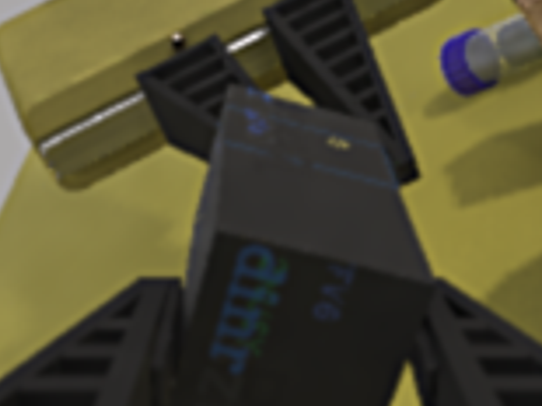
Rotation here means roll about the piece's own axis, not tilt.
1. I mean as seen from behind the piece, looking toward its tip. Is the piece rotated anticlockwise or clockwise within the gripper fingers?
Clockwise
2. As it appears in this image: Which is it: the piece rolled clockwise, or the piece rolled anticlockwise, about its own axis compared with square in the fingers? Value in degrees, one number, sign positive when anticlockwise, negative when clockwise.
-15.6
